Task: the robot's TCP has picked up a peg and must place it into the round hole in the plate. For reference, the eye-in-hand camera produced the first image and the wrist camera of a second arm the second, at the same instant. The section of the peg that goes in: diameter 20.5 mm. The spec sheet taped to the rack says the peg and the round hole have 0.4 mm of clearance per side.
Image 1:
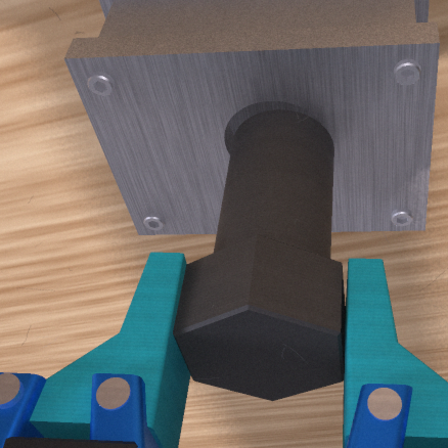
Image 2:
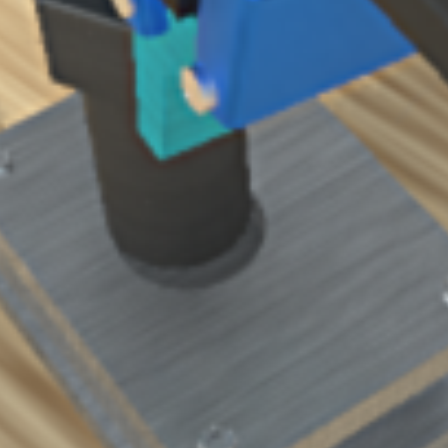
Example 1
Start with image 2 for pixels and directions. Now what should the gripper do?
Shift the peg 0.13 cm to the right and 0.12 cm nearer to the camera. Then push it straight in.
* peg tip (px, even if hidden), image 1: (284, 142)
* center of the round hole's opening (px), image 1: (276, 142)
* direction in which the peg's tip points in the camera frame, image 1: [0.05, -0.77, 0.63]
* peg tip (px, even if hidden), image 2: (179, 217)
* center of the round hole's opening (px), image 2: (190, 227)
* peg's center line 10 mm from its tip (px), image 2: (173, 171)
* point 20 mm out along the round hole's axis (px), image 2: (178, 131)
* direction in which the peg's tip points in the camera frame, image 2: [0.03, 0.56, 0.83]
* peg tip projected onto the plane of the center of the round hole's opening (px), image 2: (179, 221)
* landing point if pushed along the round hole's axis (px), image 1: (284, 140)

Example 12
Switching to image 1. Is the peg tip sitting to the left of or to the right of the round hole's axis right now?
right

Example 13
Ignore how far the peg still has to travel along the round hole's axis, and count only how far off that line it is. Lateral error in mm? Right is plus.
1.6 mm
